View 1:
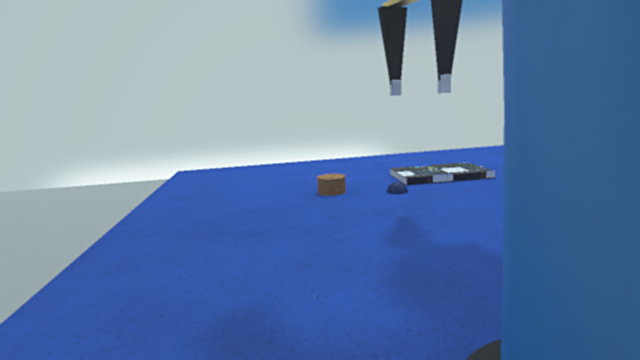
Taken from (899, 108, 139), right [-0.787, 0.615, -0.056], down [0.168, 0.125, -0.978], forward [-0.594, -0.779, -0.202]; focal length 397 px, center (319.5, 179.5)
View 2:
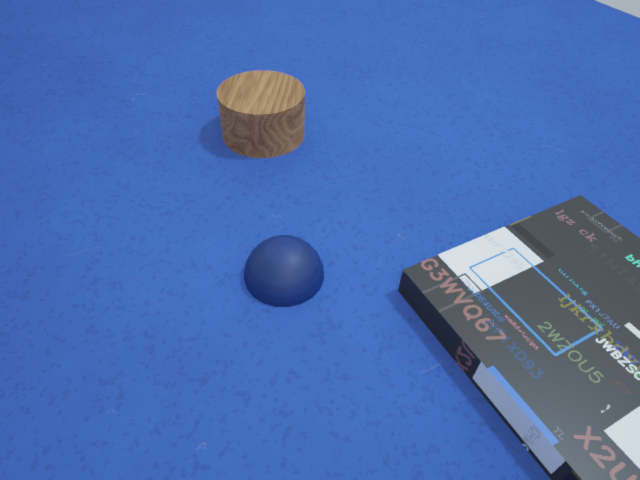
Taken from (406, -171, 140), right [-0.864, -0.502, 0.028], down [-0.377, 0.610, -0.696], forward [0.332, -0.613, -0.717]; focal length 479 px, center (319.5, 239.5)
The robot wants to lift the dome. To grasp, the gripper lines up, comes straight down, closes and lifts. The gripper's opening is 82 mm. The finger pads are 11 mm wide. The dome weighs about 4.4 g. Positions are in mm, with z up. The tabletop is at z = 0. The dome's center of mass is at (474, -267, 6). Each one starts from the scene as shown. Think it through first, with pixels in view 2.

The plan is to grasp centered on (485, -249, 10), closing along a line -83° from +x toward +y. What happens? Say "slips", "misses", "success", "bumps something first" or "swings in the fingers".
Open fingertips: (155, 376) and (278, 207)
Their height above the table: 10 mm
Way in: clear.
The fingers overlap it by 3 mm from their tips.
They meet a corner or a slope.
That's too steep for friction to hold.
Answer: slips

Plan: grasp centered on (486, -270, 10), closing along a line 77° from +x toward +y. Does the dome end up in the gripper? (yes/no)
Open fingertips: (167, 303) and (332, 191)
Their height above the table: 10 mm
Way in: clear.
The fingers overlap it by 4 mm from their tips.
They meet a corner or a slope.
That's too steep for friction to hold.
Answer: no
